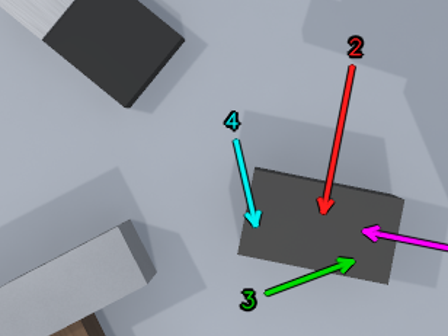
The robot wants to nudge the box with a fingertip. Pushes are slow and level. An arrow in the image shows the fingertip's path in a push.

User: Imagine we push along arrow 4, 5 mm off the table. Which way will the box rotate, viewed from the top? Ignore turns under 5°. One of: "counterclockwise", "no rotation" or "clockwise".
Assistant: counterclockwise
